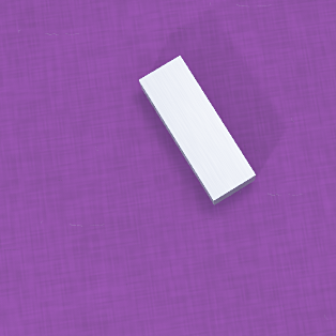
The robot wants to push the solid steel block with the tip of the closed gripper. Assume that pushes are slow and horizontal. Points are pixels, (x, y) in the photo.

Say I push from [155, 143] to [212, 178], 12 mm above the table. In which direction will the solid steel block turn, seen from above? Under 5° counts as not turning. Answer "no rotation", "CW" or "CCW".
CCW

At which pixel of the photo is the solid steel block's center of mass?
[197, 130]

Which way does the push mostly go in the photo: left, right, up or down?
right
